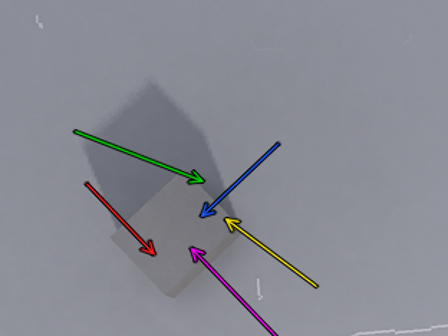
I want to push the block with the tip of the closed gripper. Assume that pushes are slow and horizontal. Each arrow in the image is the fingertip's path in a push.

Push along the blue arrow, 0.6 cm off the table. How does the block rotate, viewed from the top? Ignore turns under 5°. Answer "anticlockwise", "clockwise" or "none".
none
